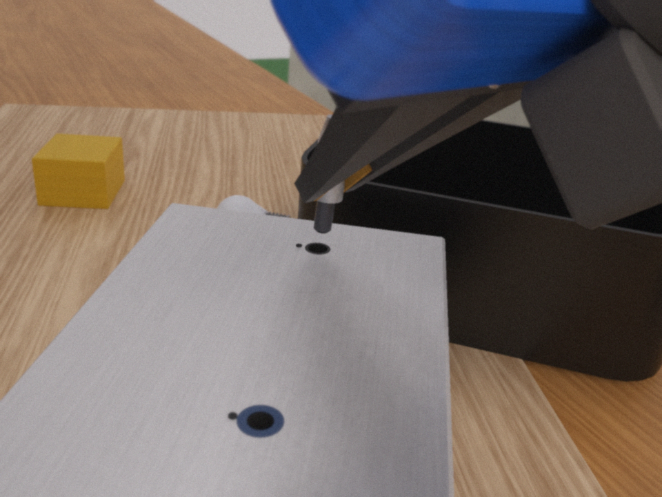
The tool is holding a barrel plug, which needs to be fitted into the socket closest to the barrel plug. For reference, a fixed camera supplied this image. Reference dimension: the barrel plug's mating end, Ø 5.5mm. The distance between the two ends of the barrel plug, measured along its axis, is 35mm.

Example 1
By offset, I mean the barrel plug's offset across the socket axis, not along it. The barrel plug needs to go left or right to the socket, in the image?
Left

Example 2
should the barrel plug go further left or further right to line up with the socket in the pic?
further left

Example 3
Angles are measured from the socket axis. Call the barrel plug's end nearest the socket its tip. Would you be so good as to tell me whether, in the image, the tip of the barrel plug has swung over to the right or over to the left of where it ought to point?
It has swung 3° over to the left.

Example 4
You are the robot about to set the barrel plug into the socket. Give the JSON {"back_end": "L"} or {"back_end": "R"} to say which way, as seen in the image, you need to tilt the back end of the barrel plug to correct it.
{"back_end": "L"}
